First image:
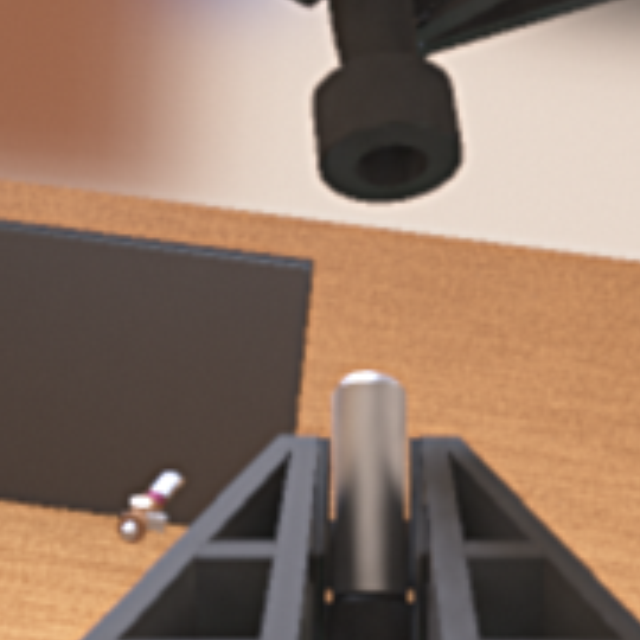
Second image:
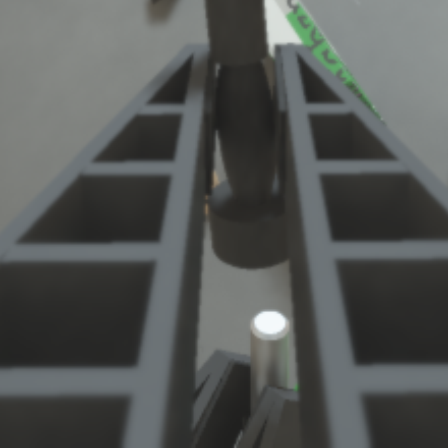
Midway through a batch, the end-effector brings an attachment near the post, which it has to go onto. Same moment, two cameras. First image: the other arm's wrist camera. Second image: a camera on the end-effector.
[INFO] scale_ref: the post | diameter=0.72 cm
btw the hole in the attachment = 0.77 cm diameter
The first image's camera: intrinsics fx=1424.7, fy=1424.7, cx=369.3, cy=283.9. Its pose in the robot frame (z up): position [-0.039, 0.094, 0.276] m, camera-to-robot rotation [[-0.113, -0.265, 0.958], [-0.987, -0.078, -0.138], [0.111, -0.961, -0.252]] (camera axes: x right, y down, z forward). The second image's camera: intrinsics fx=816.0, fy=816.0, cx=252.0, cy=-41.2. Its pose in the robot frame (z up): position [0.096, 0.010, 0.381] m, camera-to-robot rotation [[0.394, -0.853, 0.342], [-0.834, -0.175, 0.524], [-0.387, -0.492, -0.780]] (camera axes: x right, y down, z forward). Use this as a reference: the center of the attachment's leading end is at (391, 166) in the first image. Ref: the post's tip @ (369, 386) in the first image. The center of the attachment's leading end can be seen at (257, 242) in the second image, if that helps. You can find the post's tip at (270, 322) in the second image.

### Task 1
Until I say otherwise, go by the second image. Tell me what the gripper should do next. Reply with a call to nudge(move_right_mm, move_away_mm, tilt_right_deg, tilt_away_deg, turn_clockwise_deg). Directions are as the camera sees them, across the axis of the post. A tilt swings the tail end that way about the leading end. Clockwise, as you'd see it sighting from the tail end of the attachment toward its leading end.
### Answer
nudge(2.3, 5.9, 5, -3, 0)
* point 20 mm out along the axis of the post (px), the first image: (369, 213)
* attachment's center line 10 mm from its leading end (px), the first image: (381, 87)
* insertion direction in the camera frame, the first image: [0.00, 0.87, -0.49]
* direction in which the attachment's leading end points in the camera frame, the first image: [0.10, 0.87, -0.48]
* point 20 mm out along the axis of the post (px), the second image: (270, 230)
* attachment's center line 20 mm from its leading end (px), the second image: (247, 133)
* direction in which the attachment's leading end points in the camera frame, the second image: [0.08, 0.96, 0.26]
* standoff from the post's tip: 22 mm
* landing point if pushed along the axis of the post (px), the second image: (257, 346)
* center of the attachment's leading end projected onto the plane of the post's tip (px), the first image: (393, 359)
